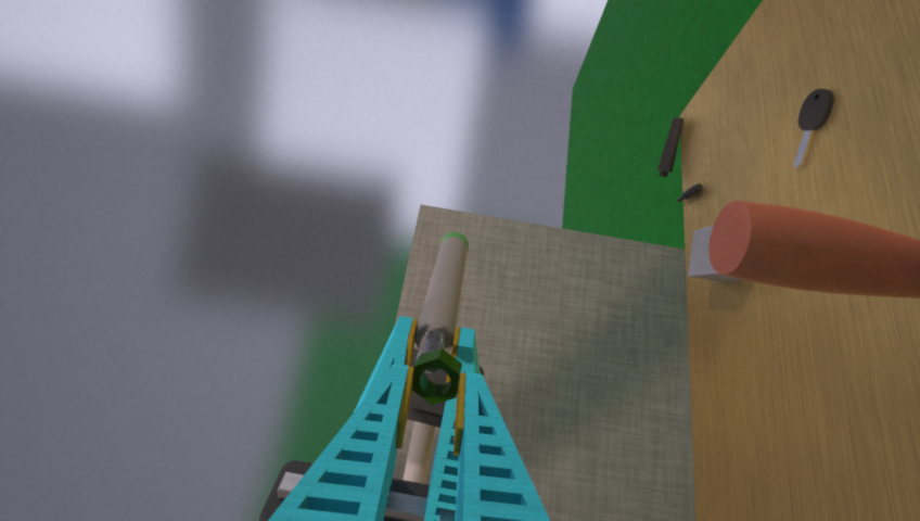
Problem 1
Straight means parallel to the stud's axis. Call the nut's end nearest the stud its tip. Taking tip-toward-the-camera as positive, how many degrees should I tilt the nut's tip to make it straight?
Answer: 7 degrees
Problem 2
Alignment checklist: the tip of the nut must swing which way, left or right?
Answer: left
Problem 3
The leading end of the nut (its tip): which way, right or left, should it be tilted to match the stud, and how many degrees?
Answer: Left, 5°
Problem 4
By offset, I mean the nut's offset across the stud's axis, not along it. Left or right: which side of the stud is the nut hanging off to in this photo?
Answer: right
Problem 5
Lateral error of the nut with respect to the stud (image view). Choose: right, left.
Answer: Right
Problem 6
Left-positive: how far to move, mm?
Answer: 3.4 mm
